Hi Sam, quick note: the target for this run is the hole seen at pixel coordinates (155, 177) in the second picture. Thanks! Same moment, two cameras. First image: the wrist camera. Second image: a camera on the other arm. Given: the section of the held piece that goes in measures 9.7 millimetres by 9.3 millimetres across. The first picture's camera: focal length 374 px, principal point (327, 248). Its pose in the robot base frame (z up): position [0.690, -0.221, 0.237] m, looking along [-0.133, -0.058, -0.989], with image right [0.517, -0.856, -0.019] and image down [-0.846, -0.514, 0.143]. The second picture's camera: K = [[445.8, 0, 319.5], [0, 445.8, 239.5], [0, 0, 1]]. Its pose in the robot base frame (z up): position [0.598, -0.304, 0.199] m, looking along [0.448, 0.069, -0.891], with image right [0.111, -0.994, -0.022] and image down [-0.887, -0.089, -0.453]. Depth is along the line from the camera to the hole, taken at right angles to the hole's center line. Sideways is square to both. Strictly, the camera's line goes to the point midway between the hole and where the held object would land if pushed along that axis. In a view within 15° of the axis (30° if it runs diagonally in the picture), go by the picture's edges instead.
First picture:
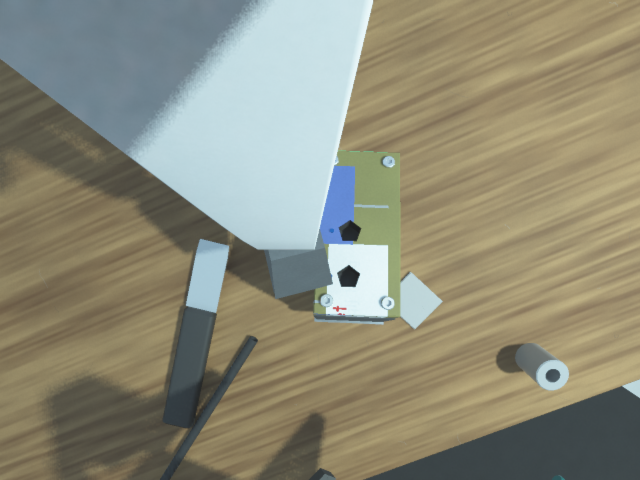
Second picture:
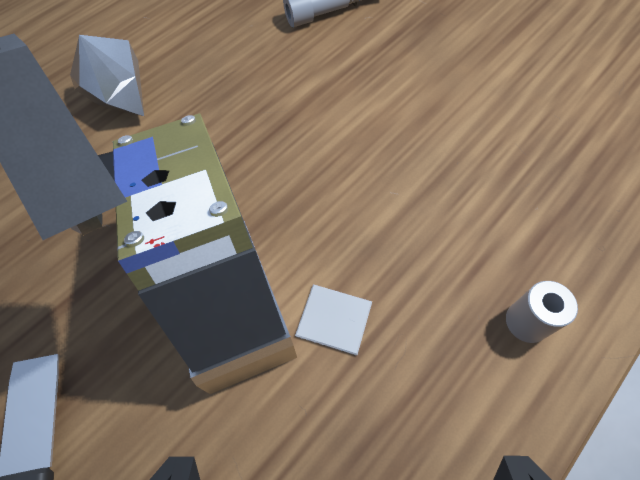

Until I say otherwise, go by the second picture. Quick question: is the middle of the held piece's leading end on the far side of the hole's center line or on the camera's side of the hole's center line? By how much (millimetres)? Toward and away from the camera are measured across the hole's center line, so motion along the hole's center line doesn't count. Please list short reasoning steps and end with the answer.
The second picture: tip at (89, 225), hole at (155, 177)
The first picture: tip at (297, 264), hole at (349, 231)
Let g be the gap along the axis, d the offset away from the second picture's camera, and s the offset to the right in the second picture
s ≈ -25.3 mm
In the second picture it looks -5.6 mm out along the axis: 0.87 g + 0.49 d + 0.04 s = -5.6
In the first picture it looks -18.4 mm out along the axis: 0.27 g + 0.89 d + 0.38 s = -18.4
Solving: g = 0.3 mm, d = -10.0 mm
So: camera's side, 10.0 mm
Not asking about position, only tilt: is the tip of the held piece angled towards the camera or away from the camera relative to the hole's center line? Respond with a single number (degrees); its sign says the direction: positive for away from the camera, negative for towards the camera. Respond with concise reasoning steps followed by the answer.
If it were straight, the held piece would be seen about 59° from end-on
It's seen about 61° from end-on
Its back end leans 61 - 59 = 2° away from the camera, so its tip points towards the camera
So: -2
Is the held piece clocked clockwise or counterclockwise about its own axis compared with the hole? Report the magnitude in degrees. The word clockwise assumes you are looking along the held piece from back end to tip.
counterclockwise, 17°
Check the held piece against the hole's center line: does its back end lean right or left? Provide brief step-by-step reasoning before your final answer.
Tip at (89, 225)
30 mm back along its center line: (37, 138)
If it were straight, that would be at (31, 142)
The difference has a component of 6.5 px right
At about 4.12 px/mm, that's 6.5 / 4.12 = 1.6 mm
Its back end leans asin(1.6 / 30) = 3° that way, so its tip points left
So: right
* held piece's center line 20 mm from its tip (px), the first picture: (295, 252)
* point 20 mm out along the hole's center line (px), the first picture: (352, 217)
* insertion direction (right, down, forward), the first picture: [0.00, 0.22, 0.98]
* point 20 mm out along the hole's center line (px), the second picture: (129, 126)
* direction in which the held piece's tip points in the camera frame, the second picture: [0.13, 0.76, 0.64]
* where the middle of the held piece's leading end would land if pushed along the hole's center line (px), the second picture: (90, 226)
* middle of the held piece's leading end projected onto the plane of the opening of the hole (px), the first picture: (297, 264)
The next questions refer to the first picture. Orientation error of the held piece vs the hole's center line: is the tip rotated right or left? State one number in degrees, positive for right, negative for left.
-3
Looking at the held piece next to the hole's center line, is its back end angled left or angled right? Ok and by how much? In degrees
right, 3°
